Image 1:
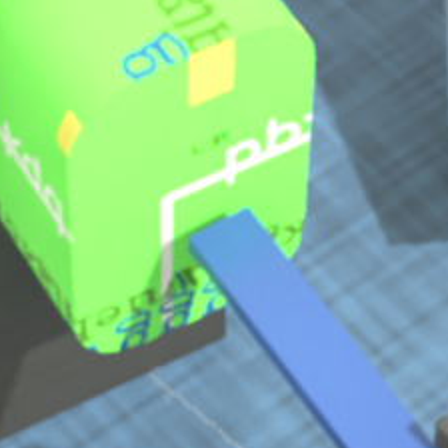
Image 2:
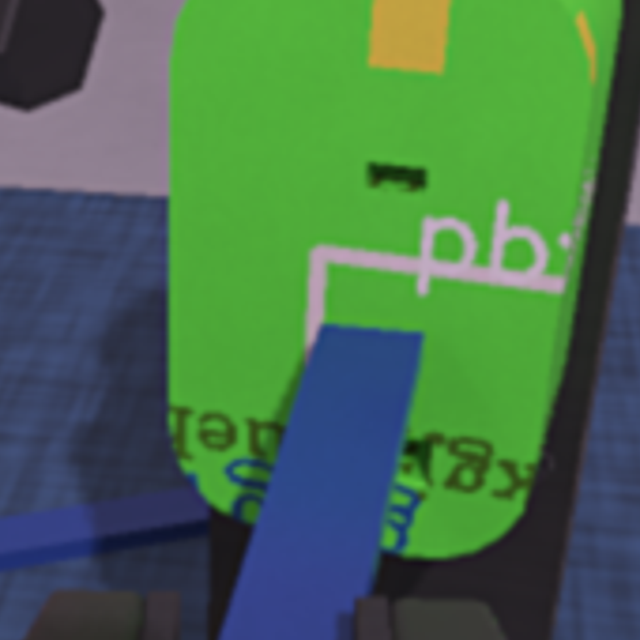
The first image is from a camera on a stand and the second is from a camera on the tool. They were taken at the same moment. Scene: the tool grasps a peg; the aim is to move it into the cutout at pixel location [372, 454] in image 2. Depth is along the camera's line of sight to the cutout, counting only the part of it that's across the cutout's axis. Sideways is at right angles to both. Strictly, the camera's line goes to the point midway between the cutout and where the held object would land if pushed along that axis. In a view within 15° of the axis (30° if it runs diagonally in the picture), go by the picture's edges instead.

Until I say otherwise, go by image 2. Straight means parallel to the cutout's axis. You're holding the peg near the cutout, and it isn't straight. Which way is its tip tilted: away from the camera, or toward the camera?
toward

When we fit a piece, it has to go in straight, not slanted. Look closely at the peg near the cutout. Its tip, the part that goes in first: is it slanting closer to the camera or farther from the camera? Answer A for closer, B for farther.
A

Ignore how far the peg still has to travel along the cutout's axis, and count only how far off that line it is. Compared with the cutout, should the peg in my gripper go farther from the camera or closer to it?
It should go farther from the camera.

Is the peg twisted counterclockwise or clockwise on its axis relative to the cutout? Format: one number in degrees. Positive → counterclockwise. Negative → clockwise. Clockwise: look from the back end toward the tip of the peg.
1

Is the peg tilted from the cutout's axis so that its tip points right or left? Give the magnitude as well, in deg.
6 degrees left

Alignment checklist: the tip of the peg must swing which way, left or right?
right

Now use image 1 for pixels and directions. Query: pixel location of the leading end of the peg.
(217, 228)

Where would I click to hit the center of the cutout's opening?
(207, 269)

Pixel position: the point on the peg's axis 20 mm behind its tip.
(310, 348)

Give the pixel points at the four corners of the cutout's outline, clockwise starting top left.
(173, 274), (242, 244), (241, 263), (173, 294)

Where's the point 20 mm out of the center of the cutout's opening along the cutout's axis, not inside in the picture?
(287, 383)

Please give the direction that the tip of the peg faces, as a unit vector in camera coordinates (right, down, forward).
[-0.52, -0.71, 0.48]

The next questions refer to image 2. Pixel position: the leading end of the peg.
(371, 343)

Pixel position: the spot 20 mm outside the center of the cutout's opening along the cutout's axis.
(319, 578)

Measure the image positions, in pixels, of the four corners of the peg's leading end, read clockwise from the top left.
(319, 323), (424, 332), (422, 363), (319, 354)

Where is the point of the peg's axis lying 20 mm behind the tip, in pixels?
(332, 487)

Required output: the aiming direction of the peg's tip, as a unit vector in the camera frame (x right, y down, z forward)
[0.24, -0.64, 0.72]

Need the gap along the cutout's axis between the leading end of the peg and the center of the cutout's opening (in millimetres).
3.0

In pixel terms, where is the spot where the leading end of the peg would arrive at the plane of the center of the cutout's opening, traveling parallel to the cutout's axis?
(378, 327)

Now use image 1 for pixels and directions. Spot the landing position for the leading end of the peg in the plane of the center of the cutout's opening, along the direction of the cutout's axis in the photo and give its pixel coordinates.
(206, 211)

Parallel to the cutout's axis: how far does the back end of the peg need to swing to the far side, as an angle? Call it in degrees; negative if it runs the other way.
-7

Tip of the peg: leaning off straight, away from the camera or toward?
Toward
